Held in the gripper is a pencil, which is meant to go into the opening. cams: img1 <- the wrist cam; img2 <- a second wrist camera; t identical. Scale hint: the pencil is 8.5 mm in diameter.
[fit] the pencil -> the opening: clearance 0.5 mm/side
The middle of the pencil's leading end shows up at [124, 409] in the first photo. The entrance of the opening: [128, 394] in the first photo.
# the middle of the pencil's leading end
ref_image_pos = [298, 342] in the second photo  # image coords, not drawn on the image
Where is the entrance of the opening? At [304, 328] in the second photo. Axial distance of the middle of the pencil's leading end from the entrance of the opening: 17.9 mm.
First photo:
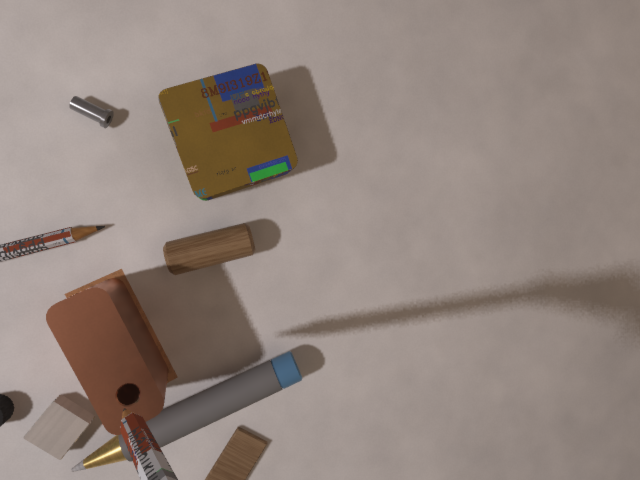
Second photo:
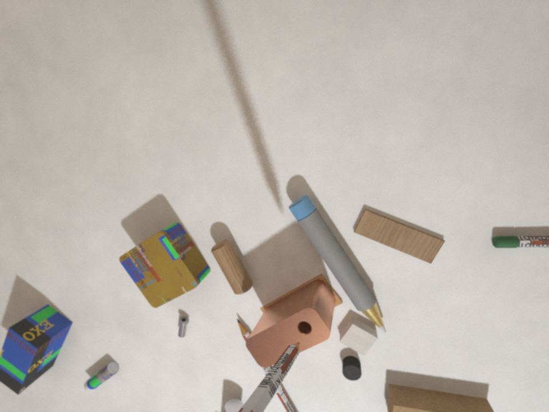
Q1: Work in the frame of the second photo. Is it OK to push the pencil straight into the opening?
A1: Not yet. Swing the pencil's back end 6° to the right and 15° further from the camera, pivoting on its leading end. Move the pencil 1 mm to the right. Then push it straight in.
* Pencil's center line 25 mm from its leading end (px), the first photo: [136, 433]
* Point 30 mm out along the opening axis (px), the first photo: [118, 422]
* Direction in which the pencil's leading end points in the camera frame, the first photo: [-0.55, -0.01, 0.83]
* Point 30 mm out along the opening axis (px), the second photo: [295, 355]
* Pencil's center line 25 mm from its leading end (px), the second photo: [288, 357]
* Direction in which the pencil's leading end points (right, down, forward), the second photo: [0.32, 0.10, 0.94]
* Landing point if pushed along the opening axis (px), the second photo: [303, 327]
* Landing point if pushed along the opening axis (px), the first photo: [130, 394]
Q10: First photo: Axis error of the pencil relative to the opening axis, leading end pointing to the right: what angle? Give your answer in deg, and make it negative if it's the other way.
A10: -15
